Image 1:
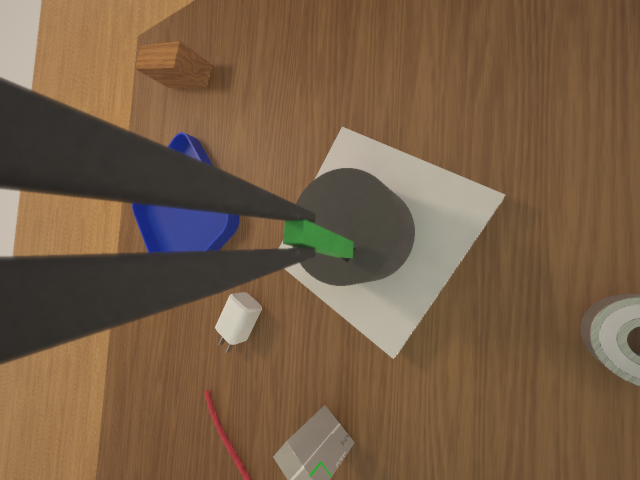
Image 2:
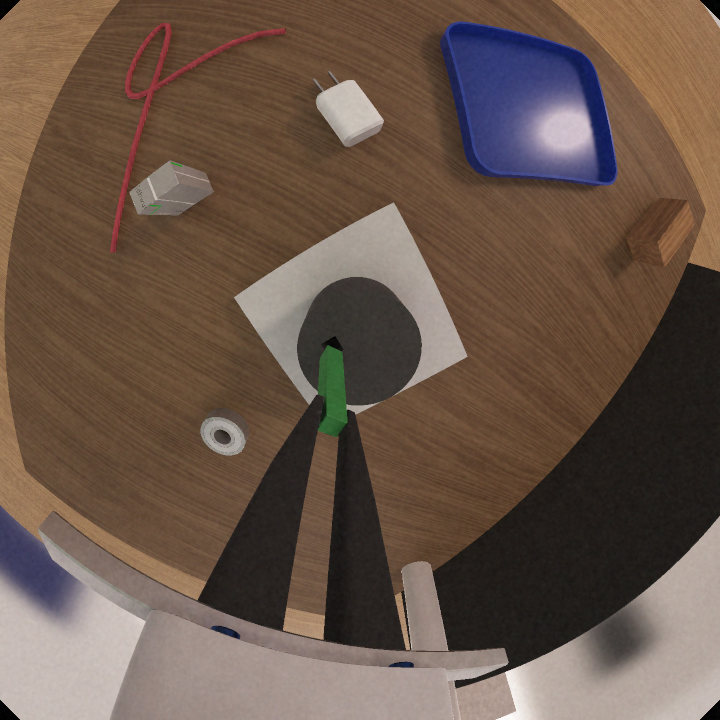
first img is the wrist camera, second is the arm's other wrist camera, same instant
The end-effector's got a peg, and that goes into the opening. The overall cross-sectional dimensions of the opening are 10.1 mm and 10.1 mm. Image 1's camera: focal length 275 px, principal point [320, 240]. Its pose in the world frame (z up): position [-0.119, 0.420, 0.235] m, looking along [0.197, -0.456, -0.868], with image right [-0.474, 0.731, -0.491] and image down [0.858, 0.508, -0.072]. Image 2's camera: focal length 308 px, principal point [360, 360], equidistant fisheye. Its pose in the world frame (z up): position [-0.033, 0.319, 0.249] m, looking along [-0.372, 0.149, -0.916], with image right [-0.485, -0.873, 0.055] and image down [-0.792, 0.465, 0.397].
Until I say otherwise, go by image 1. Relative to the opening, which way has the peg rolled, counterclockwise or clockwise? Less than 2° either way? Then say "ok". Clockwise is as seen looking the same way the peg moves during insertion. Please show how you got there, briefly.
Across its leading end, its midline runs from [345, 257] to [346, 242]
Matched to the opening, that would run from [342, 256] to [349, 243]
So it's rolled about 31° counterclockwise
Final answer: counterclockwise
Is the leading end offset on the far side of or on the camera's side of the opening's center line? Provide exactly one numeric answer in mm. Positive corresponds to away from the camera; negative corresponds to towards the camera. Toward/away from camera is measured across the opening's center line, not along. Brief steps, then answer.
Image 1: leading end at [345, 249], opening at [345, 251]
Image 2: leading end at [331, 354], opening at [332, 346]
Let g be the gap along the axis, d the offset away from image 1's camera, and s the offset downward in image 1
s ≈ -1.1 mm
In image 1 it looks -0.2 mm out along the axis: 0.41 g + 0.91 d + 0.01 s = -0.2
In image 2 it looks 4.6 mm out along the axis: 0.36 g - 0.83 d - 0.44 s = 4.6
Solving: g = 5.4 mm, d = -2.6 mm
Final answer: -2.6
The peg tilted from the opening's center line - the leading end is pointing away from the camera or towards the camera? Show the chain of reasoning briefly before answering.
Leading end at [345, 249]
50 mm back along its center line: [308, 236]
If it were straight, that would be at [300, 245]
The difference has a component of 6.6 px towards the camera
At about 1.88 px/mm, that's 6.6 / 1.88 = 3.5 mm
Its tail end leans asin(3.5 / 50) = 4° that way, so its leading end points away from the camera
Final answer: away
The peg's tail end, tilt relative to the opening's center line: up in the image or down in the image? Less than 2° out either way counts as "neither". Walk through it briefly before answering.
Leading end at [345, 249]
50 mm back along its center line: [308, 236]
If it were straight, that would be at [300, 245]
The difference has a component of 9.1 px up in the image
At about 2.24 px/mm, that's 9.1 / 2.24 = 4.1 mm
Its tail end leans asin(4.1 / 50) = 5° that way, so its leading end points down in the image
Final answer: up
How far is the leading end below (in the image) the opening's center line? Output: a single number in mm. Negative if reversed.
-1.1
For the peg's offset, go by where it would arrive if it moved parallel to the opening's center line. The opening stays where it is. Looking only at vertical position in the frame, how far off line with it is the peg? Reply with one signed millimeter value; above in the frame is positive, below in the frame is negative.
+1.1 mm
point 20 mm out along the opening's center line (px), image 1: [330, 250]
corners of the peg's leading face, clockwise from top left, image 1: [339, 242], [353, 242], [352, 257], [338, 256]
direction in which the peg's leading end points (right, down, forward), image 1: [0.42, 0.15, 0.90]
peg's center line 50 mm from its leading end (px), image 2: [331, 407]
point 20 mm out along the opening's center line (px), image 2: [331, 360]
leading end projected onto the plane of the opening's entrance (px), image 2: [331, 351]
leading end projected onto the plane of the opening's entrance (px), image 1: [349, 250]
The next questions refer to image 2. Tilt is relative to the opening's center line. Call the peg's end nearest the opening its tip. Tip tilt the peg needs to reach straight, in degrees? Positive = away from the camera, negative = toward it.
+6°
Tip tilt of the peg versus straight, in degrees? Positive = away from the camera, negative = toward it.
-6°
